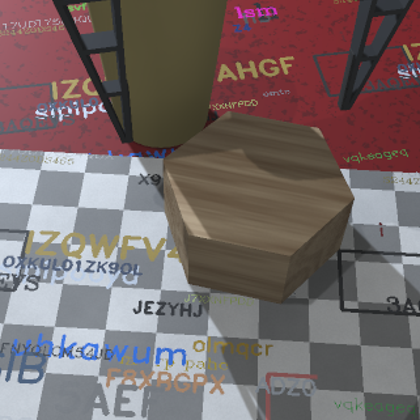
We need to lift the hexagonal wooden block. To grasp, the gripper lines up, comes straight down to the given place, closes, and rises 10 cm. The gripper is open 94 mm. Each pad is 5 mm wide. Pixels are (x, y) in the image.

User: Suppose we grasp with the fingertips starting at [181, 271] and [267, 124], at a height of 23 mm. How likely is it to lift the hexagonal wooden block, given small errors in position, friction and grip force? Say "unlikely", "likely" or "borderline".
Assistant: borderline
